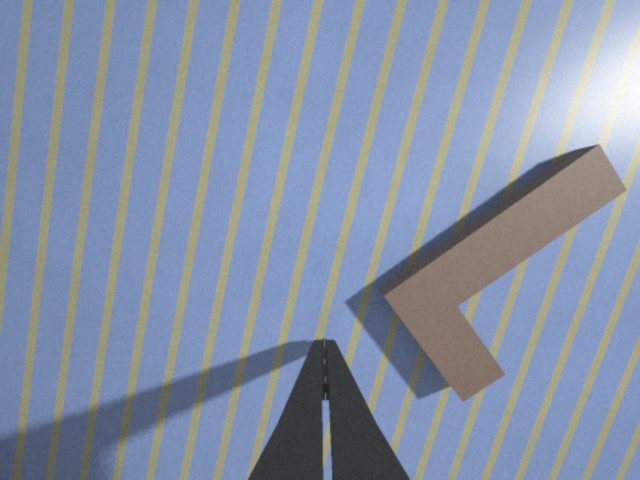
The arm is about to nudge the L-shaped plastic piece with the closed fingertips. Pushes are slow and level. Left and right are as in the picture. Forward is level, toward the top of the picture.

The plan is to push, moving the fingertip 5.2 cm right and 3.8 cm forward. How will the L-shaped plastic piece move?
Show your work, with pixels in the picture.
The push goes from (324, 344) to (433, 268).
In the picture, it goes mostly right.
The center of mass is at (482, 272).
The push's line passes above the center of mass.
Pushing right, above the center of mass, turns it clockwise.
Answer: It slides, and turns clockwise by about 10° (seen from above).
